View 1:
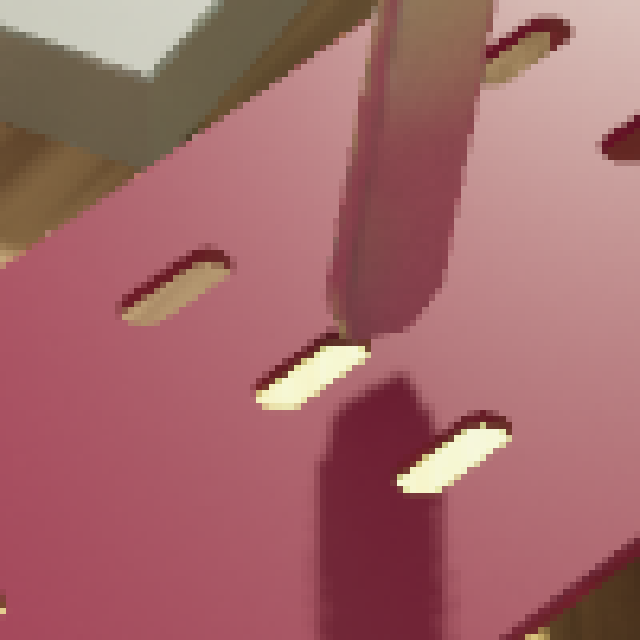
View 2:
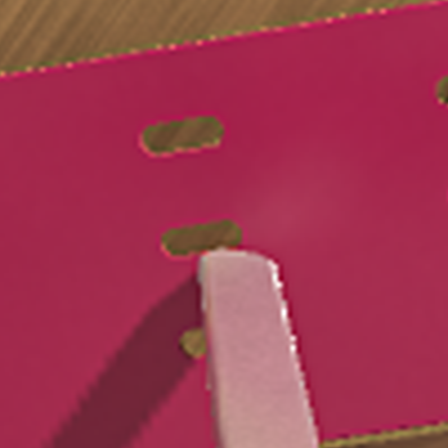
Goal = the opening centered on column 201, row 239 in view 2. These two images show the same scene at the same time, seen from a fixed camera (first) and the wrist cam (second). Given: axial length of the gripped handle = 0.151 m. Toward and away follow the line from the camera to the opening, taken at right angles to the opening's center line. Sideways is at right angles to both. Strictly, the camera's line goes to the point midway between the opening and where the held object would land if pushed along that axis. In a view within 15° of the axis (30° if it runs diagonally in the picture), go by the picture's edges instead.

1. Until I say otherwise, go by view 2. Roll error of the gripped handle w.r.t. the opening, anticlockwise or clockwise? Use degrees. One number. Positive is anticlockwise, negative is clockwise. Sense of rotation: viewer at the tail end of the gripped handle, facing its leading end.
-18

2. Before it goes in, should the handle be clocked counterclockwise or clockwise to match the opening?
counterclockwise

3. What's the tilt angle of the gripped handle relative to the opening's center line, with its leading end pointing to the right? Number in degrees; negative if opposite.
-9

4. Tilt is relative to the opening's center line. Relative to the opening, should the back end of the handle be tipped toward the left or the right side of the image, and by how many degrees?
Toward the left side, 9 degrees

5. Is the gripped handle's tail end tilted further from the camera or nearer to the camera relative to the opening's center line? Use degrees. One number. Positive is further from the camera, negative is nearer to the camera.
+1

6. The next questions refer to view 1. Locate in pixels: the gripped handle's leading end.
(376, 328)

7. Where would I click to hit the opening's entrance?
(312, 367)

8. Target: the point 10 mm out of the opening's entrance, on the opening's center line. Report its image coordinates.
(310, 267)

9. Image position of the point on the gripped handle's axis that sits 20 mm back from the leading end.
(414, 122)

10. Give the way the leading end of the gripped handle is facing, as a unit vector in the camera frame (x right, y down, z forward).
[-0.09, 0.83, 0.54]

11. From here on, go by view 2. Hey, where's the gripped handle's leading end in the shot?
(235, 257)

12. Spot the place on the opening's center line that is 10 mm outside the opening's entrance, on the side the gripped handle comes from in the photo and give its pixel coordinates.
(192, 257)

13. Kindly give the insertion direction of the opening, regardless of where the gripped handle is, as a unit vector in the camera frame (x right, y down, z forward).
[0.04, -0.16, 0.99]

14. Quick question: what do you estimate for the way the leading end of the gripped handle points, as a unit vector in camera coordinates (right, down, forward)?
[-0.10, -0.23, 0.97]

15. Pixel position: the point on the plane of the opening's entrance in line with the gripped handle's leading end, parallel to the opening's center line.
(237, 252)

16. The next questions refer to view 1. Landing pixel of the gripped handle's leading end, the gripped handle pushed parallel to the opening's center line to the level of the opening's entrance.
(377, 354)

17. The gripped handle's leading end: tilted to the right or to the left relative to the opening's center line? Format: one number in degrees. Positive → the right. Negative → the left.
-9

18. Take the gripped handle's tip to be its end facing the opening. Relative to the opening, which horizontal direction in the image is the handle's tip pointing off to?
Left
